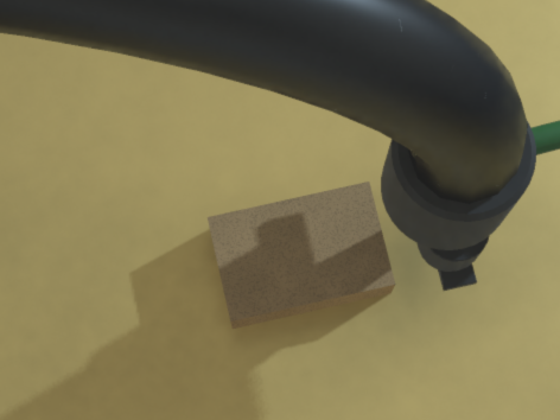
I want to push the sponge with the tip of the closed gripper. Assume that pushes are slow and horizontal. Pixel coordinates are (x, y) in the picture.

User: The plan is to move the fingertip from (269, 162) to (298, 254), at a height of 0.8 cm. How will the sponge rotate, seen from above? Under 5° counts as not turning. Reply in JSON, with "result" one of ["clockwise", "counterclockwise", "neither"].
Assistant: {"result": "neither"}
